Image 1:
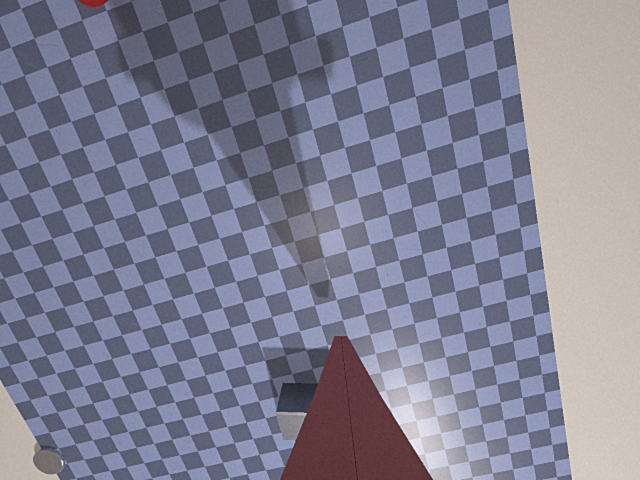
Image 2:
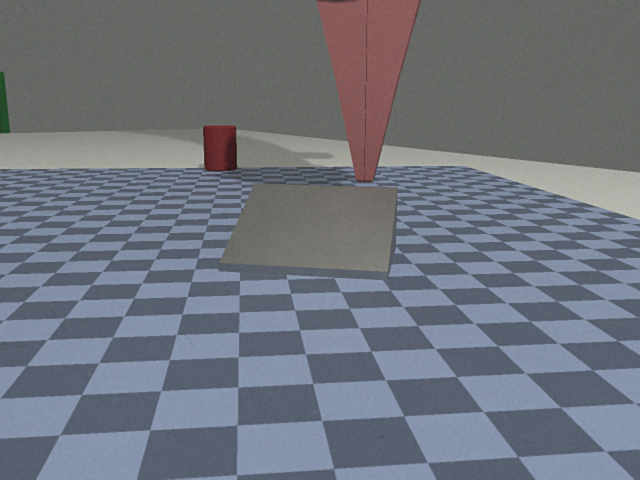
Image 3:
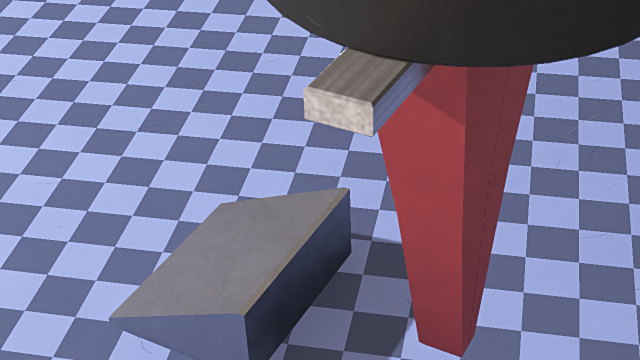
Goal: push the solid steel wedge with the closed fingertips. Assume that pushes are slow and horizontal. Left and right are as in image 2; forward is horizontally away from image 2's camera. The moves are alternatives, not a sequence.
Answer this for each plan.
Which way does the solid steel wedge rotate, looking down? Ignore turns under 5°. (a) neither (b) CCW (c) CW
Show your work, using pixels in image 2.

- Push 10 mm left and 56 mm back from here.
Center of mass: (317, 232)
Path: (365, 181) to (349, 200)
Looking along the push, its line passes 11 mm left of the center of mass.
Pushing on the left turns it clockwise.
Answer: c

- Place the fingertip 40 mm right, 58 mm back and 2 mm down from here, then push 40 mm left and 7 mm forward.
Center of mass: (317, 232)
Path: (482, 206) to (375, 202)
Looking along the push, its line passes 13 mm right of the center of mass.
Pushing on the right turns it counterclockwise.
Answer: b

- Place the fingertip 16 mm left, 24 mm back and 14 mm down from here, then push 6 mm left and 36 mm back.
Center of mass: (317, 232)
Path: (332, 220) to (317, 239)
The line of the push goes through the center of mass.
That leaves almost no lever to turn it.
Answer: a

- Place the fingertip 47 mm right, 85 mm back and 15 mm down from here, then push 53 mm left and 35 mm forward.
Center of mass: (317, 232)
Path: (520, 258) to (358, 235)
Looking along the push, its line passes 18 mm right of the center of mass.
Pushing on the right turns it counterclockwise.
Answer: b

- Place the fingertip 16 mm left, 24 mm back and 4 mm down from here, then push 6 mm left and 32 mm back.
Center of mass: (317, 232)
Path: (332, 196) to (319, 209)
The line of the push goes through the center of mass.
That leaves almost no lever to turn it.
Answer: a

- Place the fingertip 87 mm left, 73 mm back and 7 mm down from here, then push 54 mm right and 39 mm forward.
Center of mass: (317, 232)
Path: (135, 226) to (293, 208)
Looking along the push, its line passes 27 mm left of the center of mass.
Pushing on the left turns it clockwise.
Answer: c

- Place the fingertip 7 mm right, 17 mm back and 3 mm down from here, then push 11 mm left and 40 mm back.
Center of mass: (317, 232)
Path: (384, 192) to (364, 208)
Looking along the push, its line passes 16 mm left of the center of mass.
Pushing on the left turns it clockwise.
Answer: c

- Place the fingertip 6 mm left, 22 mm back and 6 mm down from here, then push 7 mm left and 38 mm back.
Center of mass: (317, 232)
Path: (354, 202) to (342, 218)
Looking along the push, its line passes 9 mm left of the center of mass.
Pushing on the left turns it clockwise.
Answer: c
